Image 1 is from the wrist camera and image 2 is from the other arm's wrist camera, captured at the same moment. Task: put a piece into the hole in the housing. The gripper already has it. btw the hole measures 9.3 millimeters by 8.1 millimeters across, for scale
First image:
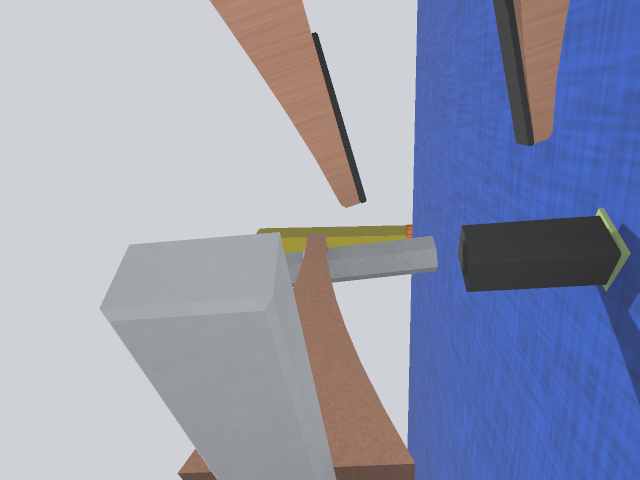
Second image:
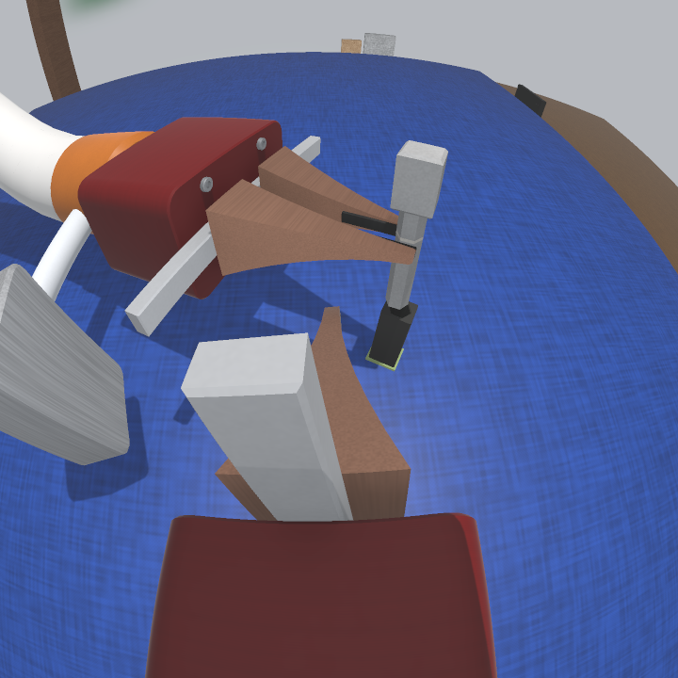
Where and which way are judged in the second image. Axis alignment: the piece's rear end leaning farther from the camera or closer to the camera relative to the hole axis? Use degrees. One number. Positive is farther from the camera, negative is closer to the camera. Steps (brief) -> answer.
If it were straight, the piece would be seen about 45° from end-on
It's seen about 45° from end-on
Its rear end leans 45 - 45 = 0°
Final answer: 0
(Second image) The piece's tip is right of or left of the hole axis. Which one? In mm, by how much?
left, 2.1 mm
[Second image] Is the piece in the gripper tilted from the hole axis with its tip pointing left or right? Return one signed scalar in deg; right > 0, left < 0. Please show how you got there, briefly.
Tip at (396, 301)
50 mm back along its center line: (419, 181)
If it were straight, that would be at (430, 184)
The difference has a component of 11.7 px left
At about 3.49 px/mm, that's 11.7 / 3.49 = 3.4 mm
Its rear end leans asin(3.4 / 50) = 4° that way, so its tip points right
Final answer: 4
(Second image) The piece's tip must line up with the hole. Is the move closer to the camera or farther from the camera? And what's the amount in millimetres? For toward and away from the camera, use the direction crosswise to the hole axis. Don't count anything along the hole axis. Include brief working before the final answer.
The second image: tip at (396, 301), hole at (400, 308)
The first image: tip at (433, 253), hole at (464, 258)
Let g be the gap along the axis, d the offset away from the second image's camera, and s the offset to the right in the second image
s ≈ -2.1 mm
In the second image it looks 2.3 mm out along the axis: 0.69 g + 0.72 d + 0.01 s = 2.3
In the first image it looks 6.9 mm out along the axis: 0.98 g + 0.13 d + 0.13 s = 6.9
Solving: g = 7.9 mm, d = -4.3 mm
Final answer: farther, 4.3 mm
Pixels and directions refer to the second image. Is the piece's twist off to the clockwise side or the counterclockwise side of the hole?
counterclockwise
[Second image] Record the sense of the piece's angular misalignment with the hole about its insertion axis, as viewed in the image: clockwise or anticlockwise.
anticlockwise
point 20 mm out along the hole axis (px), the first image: (383, 263)
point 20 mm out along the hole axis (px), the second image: (411, 272)
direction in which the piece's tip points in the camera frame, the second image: [-0.02, 0.61, 0.79]
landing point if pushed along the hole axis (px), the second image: (392, 314)
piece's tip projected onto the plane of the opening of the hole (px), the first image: (467, 251)
